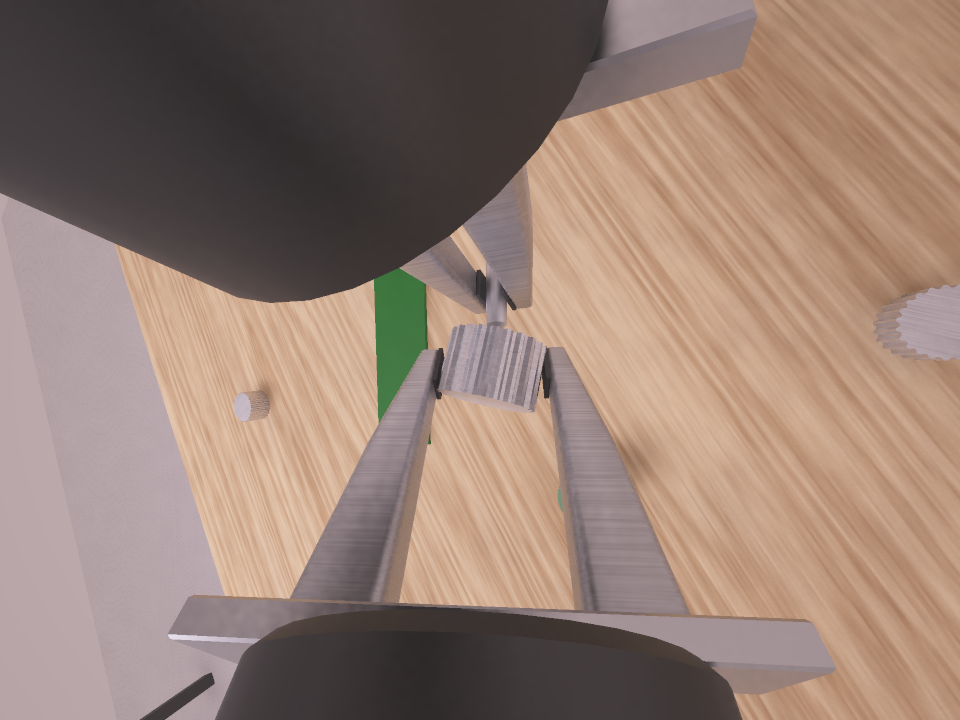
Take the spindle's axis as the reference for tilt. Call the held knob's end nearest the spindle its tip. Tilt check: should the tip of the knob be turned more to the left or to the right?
left
